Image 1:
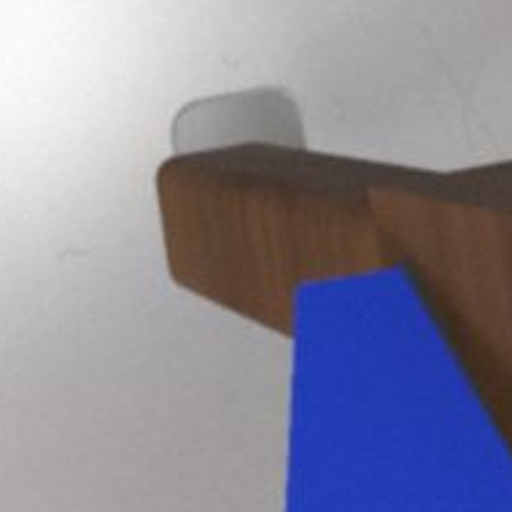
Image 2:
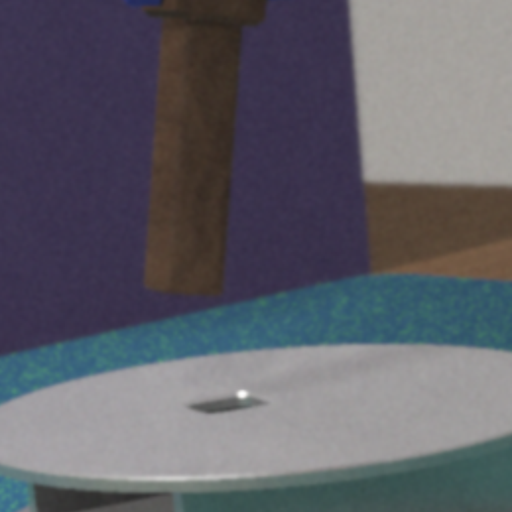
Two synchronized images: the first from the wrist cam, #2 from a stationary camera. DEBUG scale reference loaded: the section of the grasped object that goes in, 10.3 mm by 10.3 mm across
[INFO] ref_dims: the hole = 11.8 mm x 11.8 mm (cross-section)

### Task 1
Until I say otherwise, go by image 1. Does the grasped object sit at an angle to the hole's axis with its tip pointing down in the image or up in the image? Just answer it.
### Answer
Down
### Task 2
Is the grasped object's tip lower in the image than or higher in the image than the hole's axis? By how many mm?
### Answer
Lower, 2 mm
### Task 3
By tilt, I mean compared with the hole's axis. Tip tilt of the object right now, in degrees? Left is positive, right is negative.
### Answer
+10.2°
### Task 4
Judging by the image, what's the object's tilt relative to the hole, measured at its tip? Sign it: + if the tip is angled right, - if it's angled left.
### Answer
-10.2°
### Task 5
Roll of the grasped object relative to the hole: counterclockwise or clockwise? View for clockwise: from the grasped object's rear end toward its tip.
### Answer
Clockwise
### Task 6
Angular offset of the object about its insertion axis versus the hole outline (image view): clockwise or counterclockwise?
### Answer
clockwise
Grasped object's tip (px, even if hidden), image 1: (220, 214)
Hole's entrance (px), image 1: (246, 162)
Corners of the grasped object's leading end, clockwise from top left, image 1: (157, 165), (264, 146), (283, 262), (175, 283)
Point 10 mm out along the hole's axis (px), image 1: (270, 175)
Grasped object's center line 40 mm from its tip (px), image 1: (488, 295)
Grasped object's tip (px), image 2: (183, 292)
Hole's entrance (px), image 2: (228, 402)
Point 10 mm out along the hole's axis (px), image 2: (222, 341)
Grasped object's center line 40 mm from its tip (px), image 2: (201, 35)
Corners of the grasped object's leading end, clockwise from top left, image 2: (144, 287), (199, 290), (221, 296), (166, 293)
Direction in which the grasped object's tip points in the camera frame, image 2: [-0.10, 0.99, 0.13]
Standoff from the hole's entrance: 19 mm
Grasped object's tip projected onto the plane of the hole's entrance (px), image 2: (194, 409)
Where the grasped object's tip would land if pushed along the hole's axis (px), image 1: (182, 183)
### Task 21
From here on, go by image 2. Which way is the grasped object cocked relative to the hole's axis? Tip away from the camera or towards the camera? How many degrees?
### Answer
Towards, 4.2°
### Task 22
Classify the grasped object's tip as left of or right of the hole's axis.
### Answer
Left
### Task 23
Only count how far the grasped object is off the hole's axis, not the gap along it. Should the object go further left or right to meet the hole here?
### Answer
right
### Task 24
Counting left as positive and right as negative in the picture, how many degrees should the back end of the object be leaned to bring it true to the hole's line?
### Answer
9.4°
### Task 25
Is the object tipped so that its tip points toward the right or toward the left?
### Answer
Its tip points toward the left.
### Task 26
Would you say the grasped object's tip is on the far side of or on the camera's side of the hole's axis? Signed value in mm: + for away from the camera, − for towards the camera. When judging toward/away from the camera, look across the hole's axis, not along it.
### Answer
-3
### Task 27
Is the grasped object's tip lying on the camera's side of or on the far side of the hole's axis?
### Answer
Camera's side
